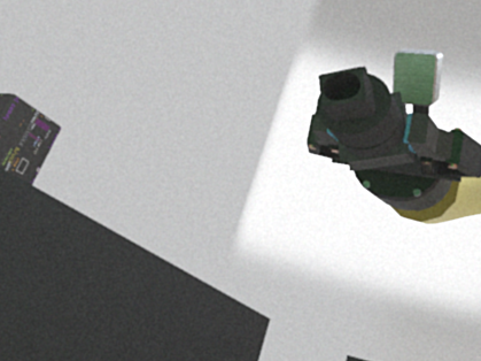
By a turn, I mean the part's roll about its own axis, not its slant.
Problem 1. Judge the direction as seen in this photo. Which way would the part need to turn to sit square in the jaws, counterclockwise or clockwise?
clockwise

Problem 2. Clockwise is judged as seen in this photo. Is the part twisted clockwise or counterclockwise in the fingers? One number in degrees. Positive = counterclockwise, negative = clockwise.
+17
